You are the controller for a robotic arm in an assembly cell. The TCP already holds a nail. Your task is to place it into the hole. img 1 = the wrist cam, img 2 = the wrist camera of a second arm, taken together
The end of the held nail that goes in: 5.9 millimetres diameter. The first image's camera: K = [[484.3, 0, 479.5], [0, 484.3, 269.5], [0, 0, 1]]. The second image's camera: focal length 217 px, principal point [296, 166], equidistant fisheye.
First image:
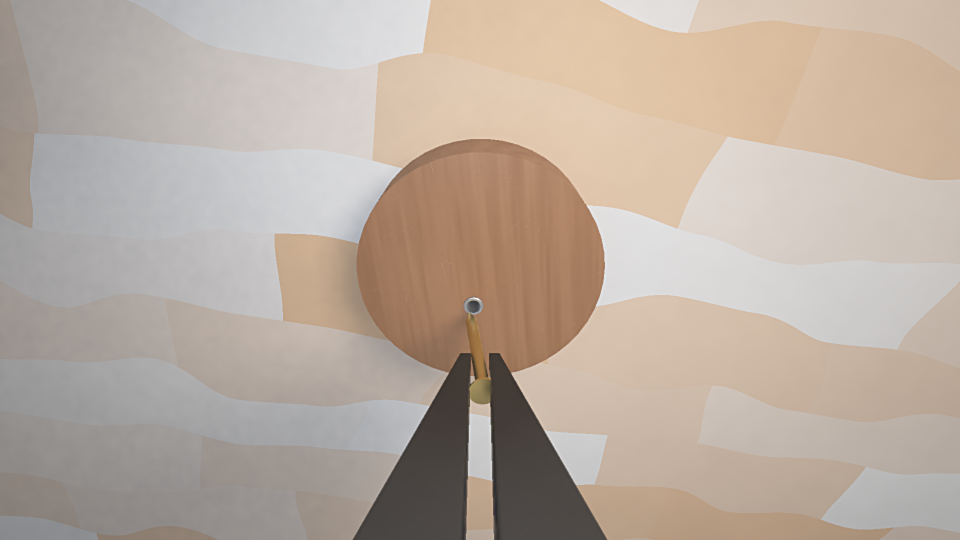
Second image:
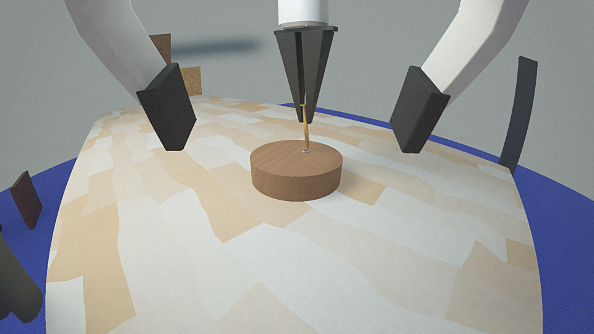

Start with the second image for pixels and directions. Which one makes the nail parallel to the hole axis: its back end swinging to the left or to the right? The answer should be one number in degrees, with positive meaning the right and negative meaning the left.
+6
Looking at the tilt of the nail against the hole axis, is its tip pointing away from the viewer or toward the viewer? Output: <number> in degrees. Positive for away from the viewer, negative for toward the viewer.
-2
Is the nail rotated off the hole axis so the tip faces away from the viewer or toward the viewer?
toward
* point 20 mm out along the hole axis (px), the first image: [472, 326]
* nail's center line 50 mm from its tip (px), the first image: [479, 367]
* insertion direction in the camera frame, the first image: [0.00, -0.43, 0.90]
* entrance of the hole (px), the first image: [473, 306]
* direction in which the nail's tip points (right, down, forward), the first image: [-0.11, -0.41, 0.91]
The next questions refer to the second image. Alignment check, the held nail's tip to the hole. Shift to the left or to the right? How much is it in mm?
left, 4 mm
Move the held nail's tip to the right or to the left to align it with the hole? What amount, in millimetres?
left, 4 mm
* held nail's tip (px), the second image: [307, 150]
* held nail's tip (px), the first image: [469, 312]
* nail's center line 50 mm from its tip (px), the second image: [305, 116]
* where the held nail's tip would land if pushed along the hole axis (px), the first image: [469, 312]
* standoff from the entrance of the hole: 0 mm
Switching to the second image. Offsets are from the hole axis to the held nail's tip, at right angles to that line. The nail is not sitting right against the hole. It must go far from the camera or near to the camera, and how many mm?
Near to the camera, by 2 mm.
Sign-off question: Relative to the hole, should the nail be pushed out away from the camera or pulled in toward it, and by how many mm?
In toward the camera, 2 mm
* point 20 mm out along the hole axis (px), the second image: [305, 137]
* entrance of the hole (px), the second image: [305, 150]
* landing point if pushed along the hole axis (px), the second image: [307, 150]
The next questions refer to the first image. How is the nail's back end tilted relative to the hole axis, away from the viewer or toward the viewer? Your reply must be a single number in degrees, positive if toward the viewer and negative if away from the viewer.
+1
